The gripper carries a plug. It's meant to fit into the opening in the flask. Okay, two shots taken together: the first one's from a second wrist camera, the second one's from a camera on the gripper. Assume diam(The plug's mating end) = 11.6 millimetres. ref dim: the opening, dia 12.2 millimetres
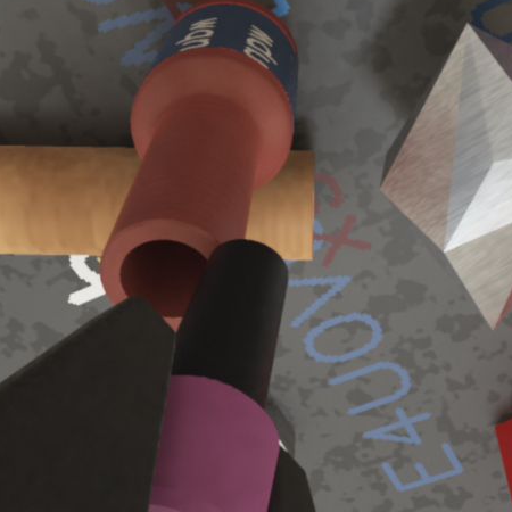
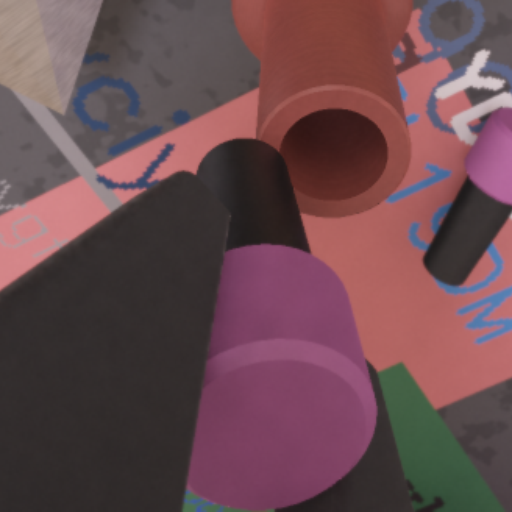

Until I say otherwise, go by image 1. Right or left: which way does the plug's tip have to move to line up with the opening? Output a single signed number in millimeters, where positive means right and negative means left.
-9.5

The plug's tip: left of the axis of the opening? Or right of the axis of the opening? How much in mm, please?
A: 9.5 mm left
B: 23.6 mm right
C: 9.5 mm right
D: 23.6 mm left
C
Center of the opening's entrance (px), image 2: [333, 155]
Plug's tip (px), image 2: [242, 179]
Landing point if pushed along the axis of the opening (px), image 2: [242, 174]

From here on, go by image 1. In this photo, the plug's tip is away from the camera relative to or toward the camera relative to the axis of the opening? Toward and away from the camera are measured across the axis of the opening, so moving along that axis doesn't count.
Toward

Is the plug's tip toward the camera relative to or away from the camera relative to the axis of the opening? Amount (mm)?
Toward, 4.3 mm
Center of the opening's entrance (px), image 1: [167, 279]

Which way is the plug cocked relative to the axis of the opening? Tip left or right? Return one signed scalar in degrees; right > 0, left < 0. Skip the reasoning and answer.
5

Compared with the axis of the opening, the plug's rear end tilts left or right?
Left
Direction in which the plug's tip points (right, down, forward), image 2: [-0.18, -0.37, 0.91]
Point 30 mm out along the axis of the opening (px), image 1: [112, 470]
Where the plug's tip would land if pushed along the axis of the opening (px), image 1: [248, 268]
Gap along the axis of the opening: 0.8 mm
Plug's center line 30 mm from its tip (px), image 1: [184, 477]
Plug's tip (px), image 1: [247, 272]
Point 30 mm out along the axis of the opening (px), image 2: [347, 354]

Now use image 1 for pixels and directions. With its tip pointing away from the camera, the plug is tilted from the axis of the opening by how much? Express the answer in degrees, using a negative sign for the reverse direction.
-5

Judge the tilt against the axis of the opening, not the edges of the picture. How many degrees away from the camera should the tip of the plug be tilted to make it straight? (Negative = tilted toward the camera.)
5°
